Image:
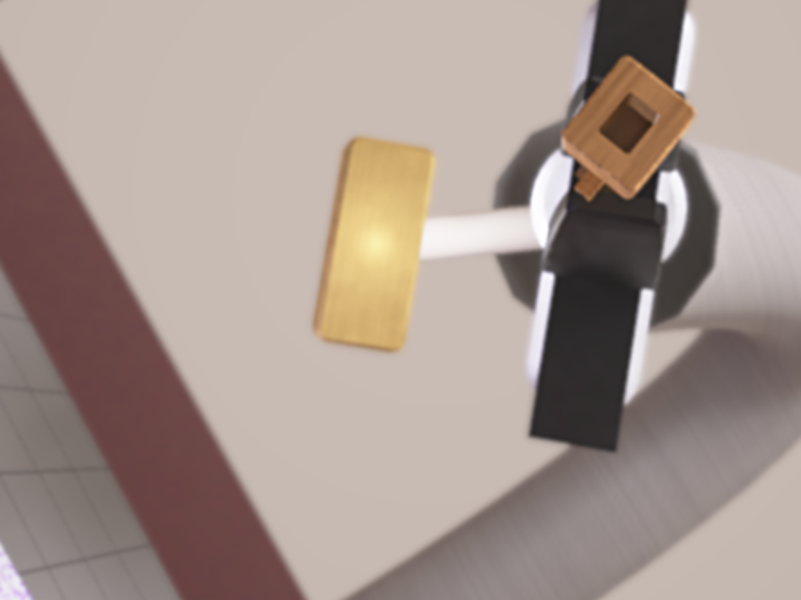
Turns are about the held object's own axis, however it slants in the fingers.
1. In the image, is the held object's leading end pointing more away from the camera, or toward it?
Toward
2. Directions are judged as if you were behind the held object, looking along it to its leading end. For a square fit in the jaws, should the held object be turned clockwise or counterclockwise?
Clockwise
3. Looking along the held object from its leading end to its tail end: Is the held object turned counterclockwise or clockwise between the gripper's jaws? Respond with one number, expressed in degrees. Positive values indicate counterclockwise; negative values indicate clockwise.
-30
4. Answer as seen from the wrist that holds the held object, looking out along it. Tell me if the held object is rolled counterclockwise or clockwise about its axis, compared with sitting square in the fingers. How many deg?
Counterclockwise, 30°
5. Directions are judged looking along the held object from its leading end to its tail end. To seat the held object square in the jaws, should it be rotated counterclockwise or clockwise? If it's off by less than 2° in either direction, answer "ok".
Counterclockwise
